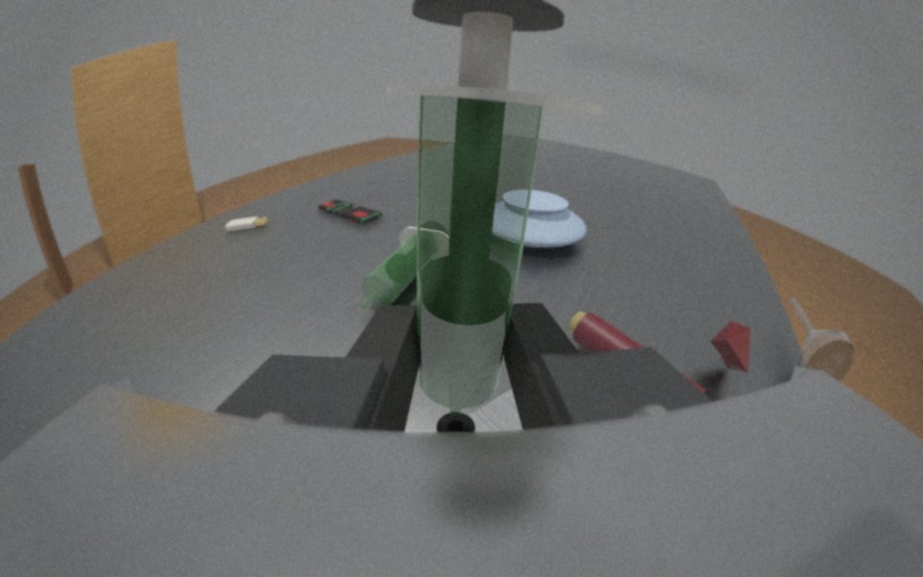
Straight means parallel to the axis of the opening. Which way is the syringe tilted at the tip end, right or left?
Left
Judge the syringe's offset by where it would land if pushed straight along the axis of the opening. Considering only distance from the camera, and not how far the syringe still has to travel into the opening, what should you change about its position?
Move it closer to the camera
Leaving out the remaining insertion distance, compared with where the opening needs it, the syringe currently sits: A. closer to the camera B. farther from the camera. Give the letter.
B
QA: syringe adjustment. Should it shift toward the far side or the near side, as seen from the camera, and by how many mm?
Near side, 3.2 mm
